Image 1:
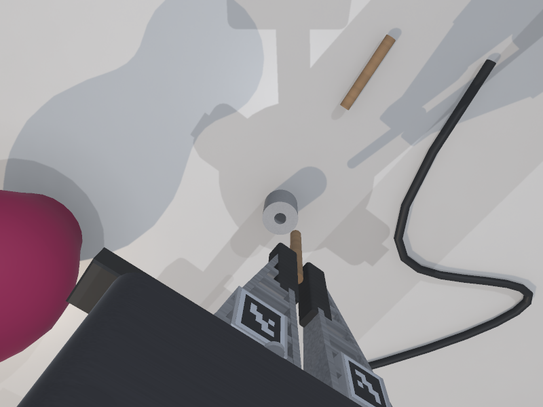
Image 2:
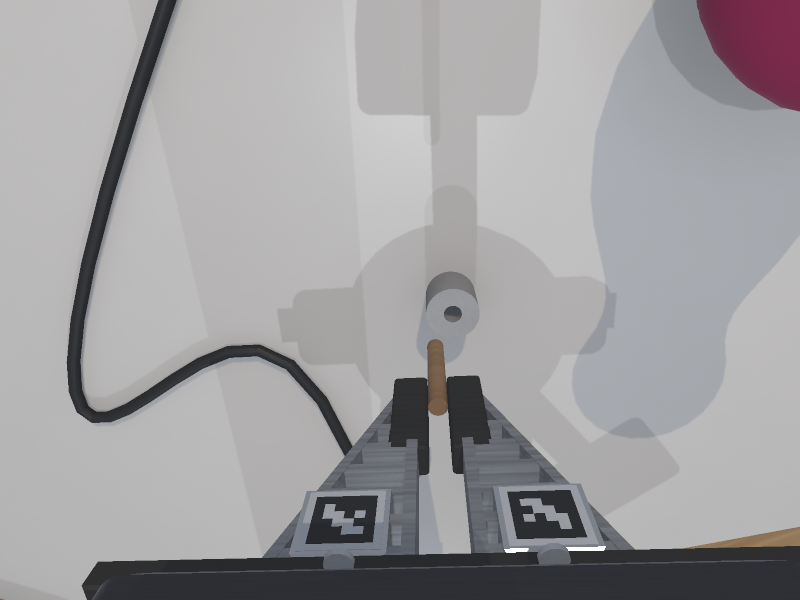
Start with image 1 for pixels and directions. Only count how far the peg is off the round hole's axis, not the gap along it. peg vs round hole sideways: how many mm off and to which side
7.8 mm, right
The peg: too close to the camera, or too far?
Too far
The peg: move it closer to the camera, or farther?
Closer
